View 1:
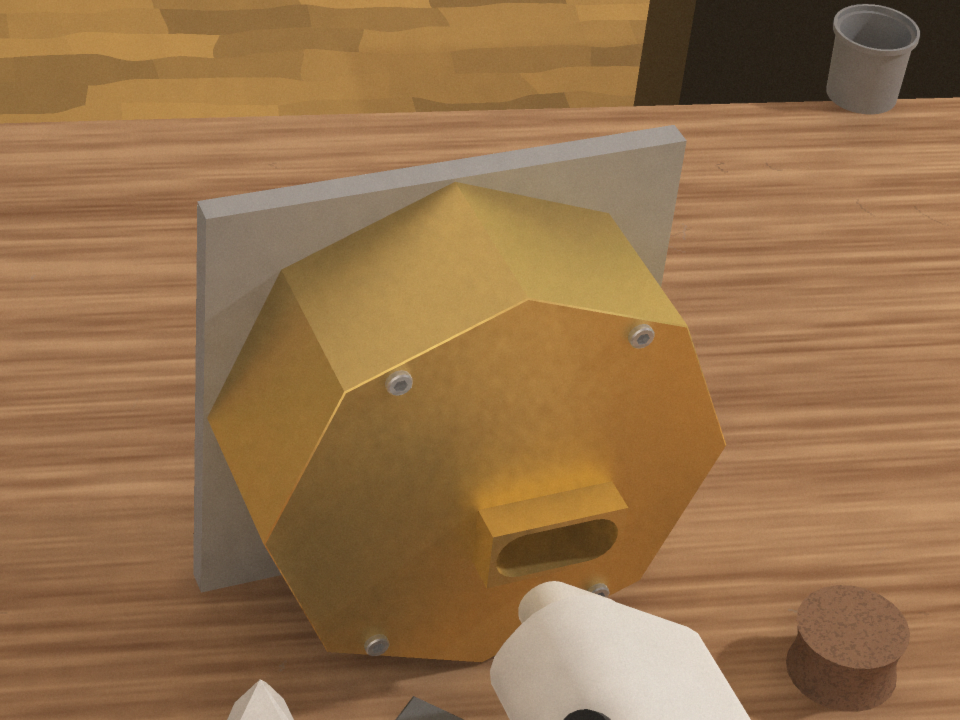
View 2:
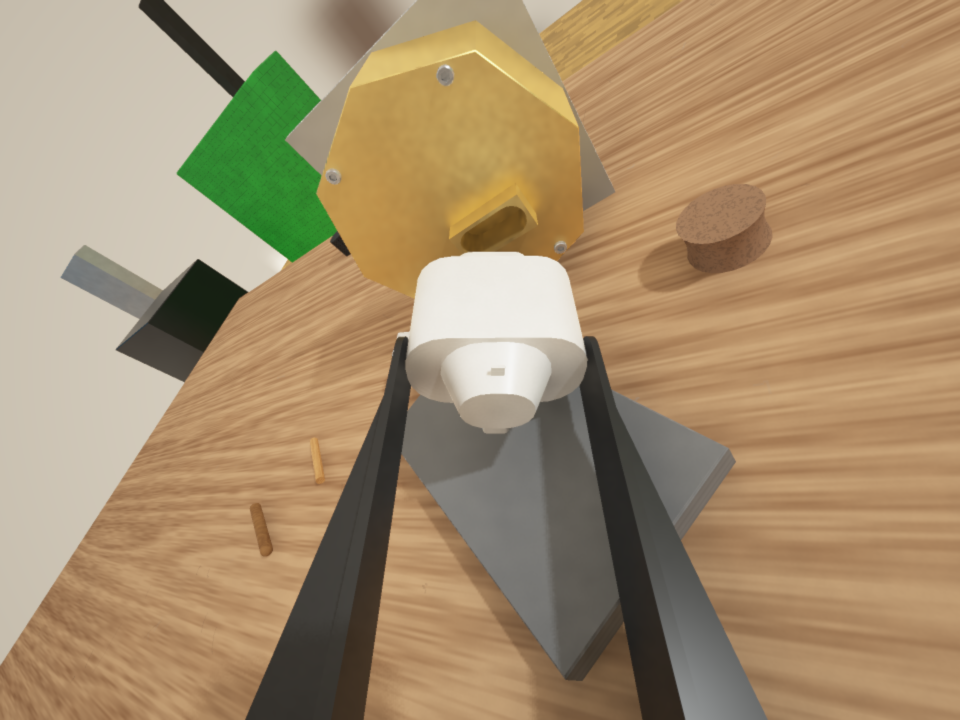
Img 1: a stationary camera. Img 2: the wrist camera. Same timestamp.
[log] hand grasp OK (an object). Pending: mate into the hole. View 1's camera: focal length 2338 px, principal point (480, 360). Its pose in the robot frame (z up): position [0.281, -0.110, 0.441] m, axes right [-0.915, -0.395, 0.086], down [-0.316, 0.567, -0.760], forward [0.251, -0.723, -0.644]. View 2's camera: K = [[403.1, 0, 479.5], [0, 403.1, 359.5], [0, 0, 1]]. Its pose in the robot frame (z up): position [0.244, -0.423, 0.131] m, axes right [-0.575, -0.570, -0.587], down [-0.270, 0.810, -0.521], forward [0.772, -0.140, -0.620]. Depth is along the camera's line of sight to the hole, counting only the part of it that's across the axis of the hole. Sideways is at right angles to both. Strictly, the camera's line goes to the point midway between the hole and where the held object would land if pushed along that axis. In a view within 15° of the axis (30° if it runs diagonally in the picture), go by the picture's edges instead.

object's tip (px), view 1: (569, 609)
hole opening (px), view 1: (557, 548)
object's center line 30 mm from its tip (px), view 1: (621, 702)
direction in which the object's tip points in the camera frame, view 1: [-0.37, -0.62, 0.69]
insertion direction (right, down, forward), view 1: [-0.37, -0.62, 0.69]
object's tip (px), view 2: (491, 265)
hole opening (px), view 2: (492, 232)
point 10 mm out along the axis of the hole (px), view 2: (493, 245)
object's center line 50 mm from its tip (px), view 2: (495, 356)
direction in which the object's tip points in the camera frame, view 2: [0.00, -0.76, 0.65]
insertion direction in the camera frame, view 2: [0.00, -0.76, 0.65]
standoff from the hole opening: 16.4 mm
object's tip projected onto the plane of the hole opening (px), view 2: (491, 242)
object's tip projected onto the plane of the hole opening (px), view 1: (542, 562)

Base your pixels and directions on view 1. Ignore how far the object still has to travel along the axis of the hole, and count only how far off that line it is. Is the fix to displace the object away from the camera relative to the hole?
No

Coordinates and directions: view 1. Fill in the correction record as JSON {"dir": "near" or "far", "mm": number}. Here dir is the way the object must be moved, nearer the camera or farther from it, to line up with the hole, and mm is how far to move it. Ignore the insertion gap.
{"dir": "near", "mm": 1.7}

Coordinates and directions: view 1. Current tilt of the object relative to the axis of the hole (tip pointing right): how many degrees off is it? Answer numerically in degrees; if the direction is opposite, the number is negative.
0

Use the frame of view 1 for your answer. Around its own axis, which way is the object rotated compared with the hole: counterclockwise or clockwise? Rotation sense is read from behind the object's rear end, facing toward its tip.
clockwise

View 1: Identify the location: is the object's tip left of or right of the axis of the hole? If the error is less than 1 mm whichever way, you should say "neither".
left

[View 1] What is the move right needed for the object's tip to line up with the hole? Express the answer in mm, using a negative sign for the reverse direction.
4.8

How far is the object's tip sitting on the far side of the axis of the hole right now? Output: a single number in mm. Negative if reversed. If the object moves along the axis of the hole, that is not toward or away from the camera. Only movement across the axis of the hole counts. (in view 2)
5.0
